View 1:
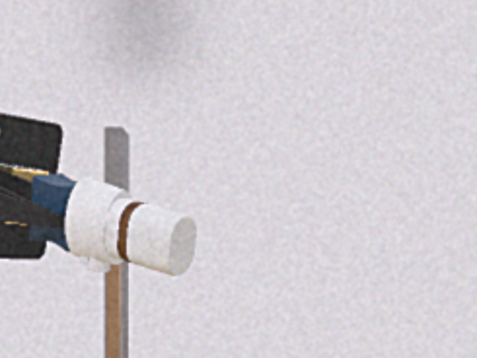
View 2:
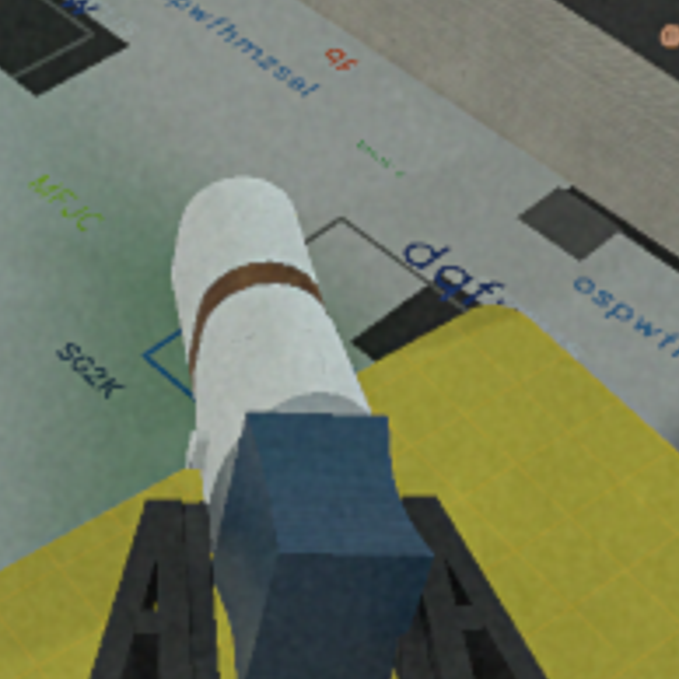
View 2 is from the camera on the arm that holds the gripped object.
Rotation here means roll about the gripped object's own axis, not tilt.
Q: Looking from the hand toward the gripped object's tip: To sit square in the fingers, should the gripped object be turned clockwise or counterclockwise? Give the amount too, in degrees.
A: 8 deg counterclockwise
